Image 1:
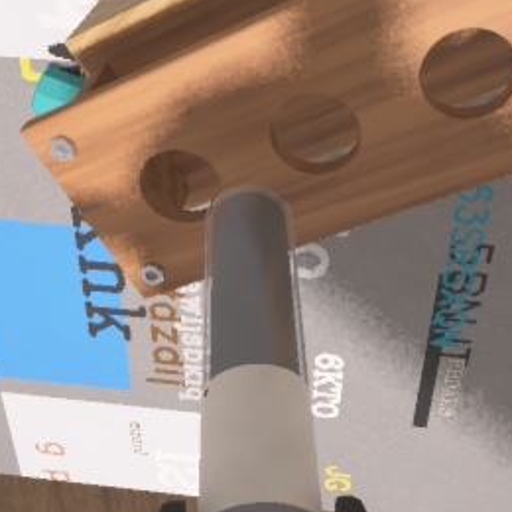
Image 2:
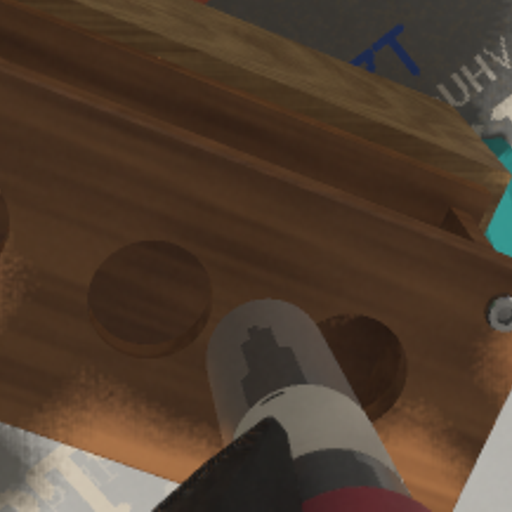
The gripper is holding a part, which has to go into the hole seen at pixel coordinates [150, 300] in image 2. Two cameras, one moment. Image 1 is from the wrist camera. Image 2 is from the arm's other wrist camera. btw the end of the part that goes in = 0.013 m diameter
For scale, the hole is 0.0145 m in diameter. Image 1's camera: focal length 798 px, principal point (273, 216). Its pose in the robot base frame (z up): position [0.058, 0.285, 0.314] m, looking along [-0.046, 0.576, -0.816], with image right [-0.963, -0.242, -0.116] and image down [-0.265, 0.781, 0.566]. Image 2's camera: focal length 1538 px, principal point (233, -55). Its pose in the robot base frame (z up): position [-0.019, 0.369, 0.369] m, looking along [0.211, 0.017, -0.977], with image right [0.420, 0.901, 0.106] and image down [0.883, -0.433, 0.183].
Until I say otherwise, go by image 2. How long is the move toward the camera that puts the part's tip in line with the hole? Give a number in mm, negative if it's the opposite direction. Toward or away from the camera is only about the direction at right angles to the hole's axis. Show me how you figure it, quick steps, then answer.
Image 2: tip at (265, 357), hole at (150, 300)
Image 1: tip at (248, 214), hole at (315, 135)
Let g be the gap along the axis, d the offset away from image 2's camera, and s the offset to the right in image 2
s ≈ 11.2 mm
In image 2 it looks 7.7 mm out along the axis: 0.4 g + 0.91 d - 0.07 s = 7.7
In image 1 it looks 13.3 mm out along the axis: 0.49 g - 0.33 d + 0.81 s = 13.3
Solving: g = 11.5 mm, d = 4.3 mm
Final answer: 4.3
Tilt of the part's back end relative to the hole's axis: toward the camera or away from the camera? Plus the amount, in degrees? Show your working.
If it were straight, the part would be seen about 27° from end-on
It's seen about 16° from end-on
Its back end leans 27 - 16 = 11° toward the camera, so its tip points away from the camera
Final answer: toward, 11°
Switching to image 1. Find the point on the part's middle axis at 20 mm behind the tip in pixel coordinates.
(252, 310)
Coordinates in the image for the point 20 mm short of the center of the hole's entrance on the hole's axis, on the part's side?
(304, 205)
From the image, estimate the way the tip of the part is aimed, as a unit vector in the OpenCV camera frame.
[-0.05, -0.65, 0.76]
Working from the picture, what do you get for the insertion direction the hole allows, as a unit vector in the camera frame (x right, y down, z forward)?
[0.12, -0.57, 0.82]
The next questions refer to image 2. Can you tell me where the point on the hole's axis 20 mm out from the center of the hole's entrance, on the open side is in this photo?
(160, 380)
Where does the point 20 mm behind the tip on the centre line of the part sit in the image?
(286, 411)
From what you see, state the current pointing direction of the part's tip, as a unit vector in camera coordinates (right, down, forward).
[-0.08, 0.01, 1.00]
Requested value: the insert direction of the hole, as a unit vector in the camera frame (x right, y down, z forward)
[-0.11, -0.18, 0.98]
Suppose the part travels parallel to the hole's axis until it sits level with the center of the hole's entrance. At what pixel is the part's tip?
(252, 312)
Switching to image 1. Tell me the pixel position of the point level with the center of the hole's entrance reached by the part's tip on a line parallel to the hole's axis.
(258, 174)
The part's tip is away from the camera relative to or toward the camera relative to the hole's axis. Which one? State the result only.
away
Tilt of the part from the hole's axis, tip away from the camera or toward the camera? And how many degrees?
toward, 4°
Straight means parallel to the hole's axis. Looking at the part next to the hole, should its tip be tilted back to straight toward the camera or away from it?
Its tip should be tilted back away from the camera.
